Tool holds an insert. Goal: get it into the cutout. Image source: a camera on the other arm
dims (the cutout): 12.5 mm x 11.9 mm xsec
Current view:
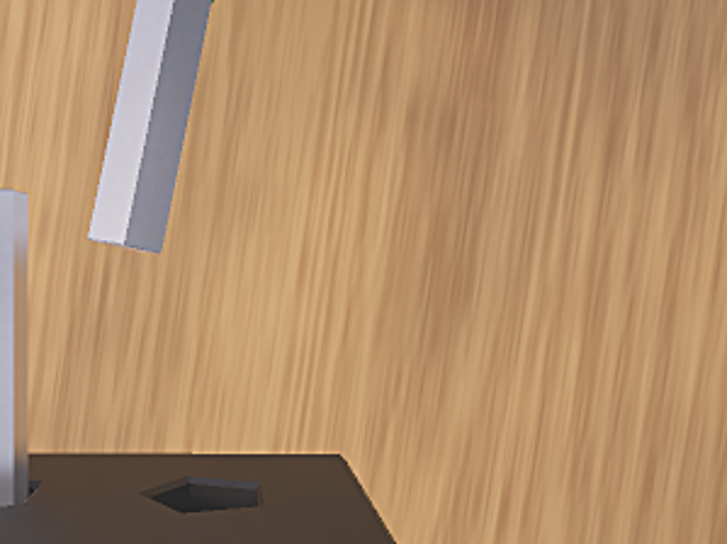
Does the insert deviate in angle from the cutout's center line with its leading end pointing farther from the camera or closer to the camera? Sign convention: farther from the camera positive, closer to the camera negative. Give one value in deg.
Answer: -3

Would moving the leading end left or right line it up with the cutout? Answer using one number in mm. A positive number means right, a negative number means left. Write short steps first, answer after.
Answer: Leading end at (124, 247), cutout at (206, 493)
Gap along the axis ≈ 26.3 mm
Pushed straight in, it lands at (125, 430)
Its miss has a component of 78.9 px left
Scale that way ≈ 8.02 px/mm
Offset = 78.9 / 8.02 = 9.8 mm
Final answer: 9.8

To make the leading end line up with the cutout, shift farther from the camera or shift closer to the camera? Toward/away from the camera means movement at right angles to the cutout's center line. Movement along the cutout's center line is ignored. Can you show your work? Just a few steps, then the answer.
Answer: Leading end at (124, 247), cutout at (206, 493)
Gap along the axis ≈ 26.3 mm
Pushed straight in, it lands at (125, 430)
Its miss has a component of 62.9 px farther from the camera
Scale that way ≈ 1.92 px/mm
Offset = 62.9 / 1.92 = 32.8 mm
Final answer: closer

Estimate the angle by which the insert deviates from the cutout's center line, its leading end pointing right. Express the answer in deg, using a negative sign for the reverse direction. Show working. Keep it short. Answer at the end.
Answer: Leading end at (124, 247)
30 mm back along its center line: (165, 48)
If it were straight, that would be at (124, 41)
The difference has a component of 40.8 px right
At about 6.84 px/mm, that's 40.8 / 6.84 = 6.0 mm
Its back end leans asin(6.0 / 30) = 12° that way, so its leading end points left
Final answer: -12

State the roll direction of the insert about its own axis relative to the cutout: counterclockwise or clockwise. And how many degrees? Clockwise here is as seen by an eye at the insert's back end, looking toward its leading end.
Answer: counterclockwise, 22 degrees

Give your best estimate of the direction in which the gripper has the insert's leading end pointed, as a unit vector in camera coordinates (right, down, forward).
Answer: [-0.19, 0.98, -0.08]

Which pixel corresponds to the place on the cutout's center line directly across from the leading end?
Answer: (205, 245)

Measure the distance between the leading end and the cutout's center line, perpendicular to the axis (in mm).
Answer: 34.2 mm
